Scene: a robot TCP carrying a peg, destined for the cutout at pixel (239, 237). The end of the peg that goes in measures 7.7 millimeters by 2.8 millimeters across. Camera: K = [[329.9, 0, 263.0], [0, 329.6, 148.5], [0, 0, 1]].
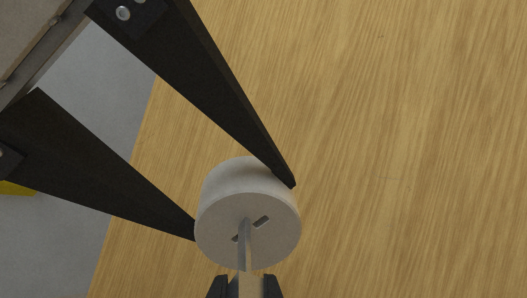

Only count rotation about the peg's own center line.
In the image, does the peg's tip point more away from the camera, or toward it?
Away
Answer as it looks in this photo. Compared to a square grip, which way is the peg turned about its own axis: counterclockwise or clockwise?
Clockwise
